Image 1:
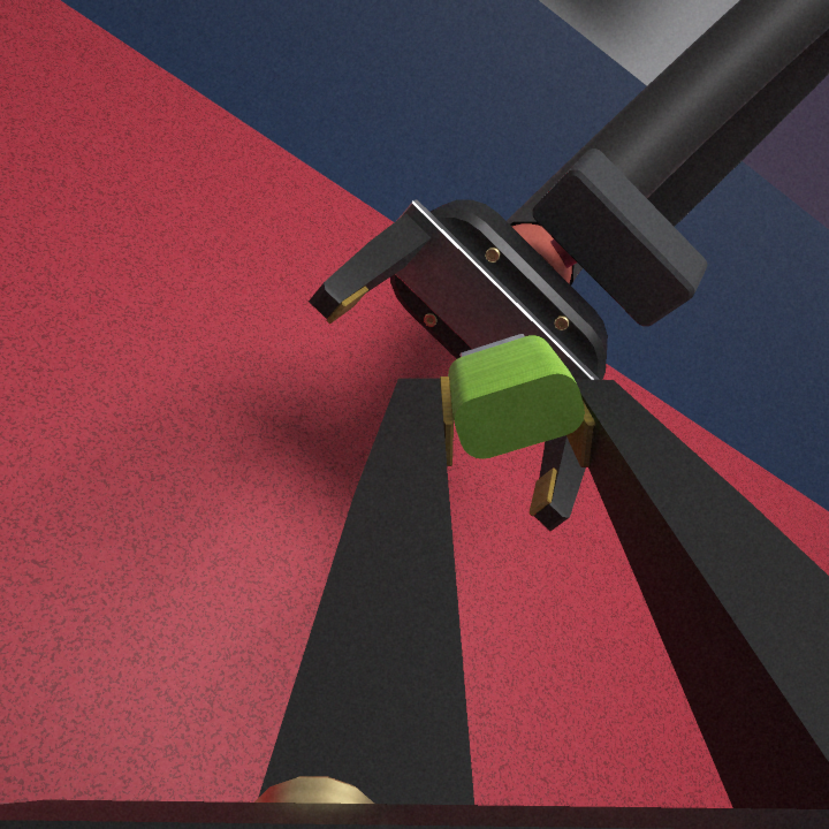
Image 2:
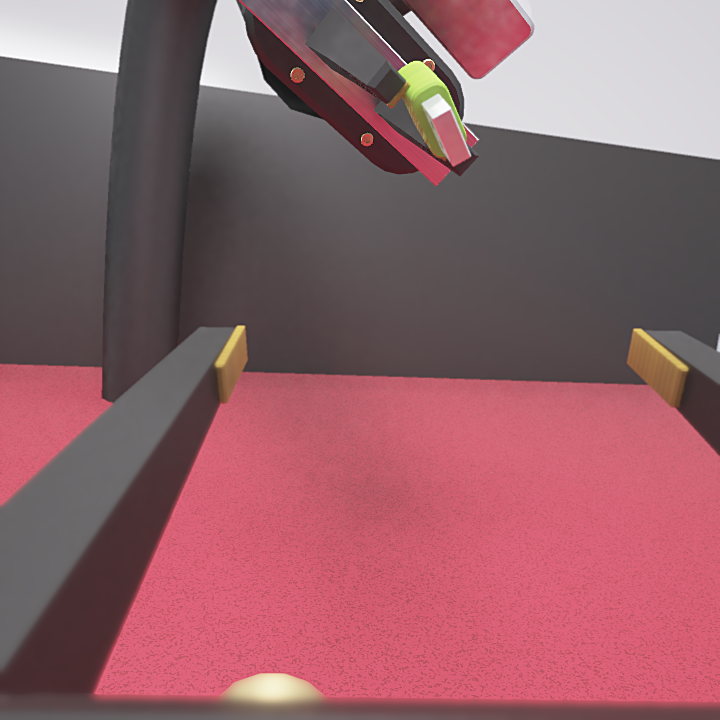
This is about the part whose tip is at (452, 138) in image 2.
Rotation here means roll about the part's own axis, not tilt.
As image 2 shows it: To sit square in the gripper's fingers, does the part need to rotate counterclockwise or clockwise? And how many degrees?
Counterclockwise, 19°
